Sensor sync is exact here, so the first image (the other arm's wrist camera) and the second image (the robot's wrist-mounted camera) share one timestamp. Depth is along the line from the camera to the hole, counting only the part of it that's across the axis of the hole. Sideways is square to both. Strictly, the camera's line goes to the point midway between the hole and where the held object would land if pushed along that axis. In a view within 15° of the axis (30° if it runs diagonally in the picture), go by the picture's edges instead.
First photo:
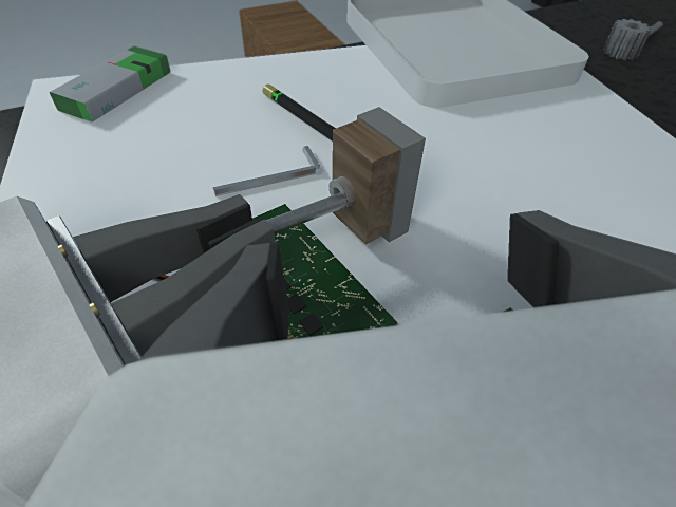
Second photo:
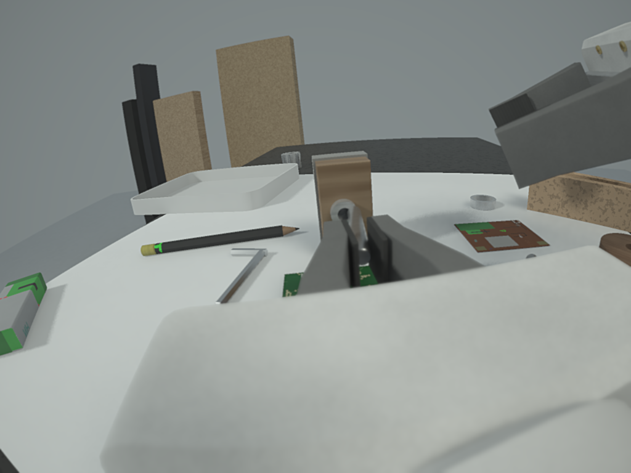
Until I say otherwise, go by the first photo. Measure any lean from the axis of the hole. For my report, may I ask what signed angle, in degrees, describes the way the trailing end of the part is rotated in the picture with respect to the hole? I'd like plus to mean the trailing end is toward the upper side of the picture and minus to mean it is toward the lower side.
+4°
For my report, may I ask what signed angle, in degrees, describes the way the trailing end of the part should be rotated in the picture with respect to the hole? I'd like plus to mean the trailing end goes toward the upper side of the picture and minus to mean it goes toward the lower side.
-4°
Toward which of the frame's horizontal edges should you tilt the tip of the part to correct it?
Toward the top edge
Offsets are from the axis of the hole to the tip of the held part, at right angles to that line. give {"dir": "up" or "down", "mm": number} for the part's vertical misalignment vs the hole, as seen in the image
{"dir": "down", "mm": 3}
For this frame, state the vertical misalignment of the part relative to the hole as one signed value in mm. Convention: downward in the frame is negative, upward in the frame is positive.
-3 mm
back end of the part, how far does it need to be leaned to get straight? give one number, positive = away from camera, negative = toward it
-4°
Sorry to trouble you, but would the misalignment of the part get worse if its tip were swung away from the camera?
No
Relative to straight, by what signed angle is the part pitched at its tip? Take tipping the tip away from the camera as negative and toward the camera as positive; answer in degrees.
+4°
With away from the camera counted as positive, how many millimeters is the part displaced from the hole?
-4 mm
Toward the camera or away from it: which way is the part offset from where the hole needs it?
Toward
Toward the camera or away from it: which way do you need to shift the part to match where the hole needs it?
Away
